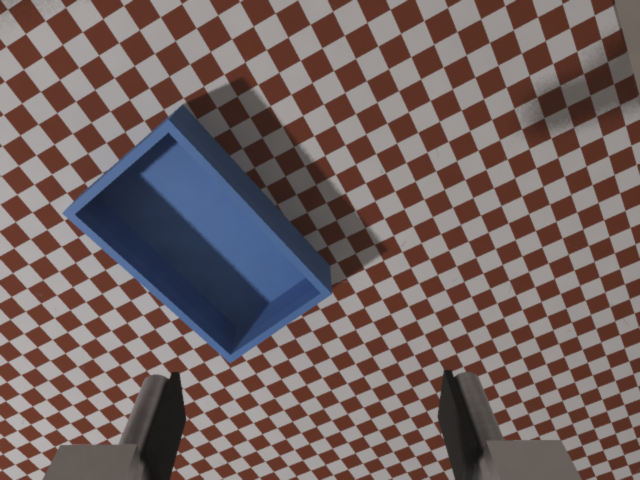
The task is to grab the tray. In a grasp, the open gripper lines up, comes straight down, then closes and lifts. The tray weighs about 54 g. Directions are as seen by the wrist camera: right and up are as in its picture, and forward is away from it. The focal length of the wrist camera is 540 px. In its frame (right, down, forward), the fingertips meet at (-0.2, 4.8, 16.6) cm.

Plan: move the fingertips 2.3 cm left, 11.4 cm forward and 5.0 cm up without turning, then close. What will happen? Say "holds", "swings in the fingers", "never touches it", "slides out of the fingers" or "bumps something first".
holds

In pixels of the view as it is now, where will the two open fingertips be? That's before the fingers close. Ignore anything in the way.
(194, 234) and (346, 234)

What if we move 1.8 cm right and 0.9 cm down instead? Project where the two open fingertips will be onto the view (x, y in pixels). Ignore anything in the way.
(240, 426) and (497, 423)

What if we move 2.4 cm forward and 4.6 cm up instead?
(200, 244) and (425, 243)
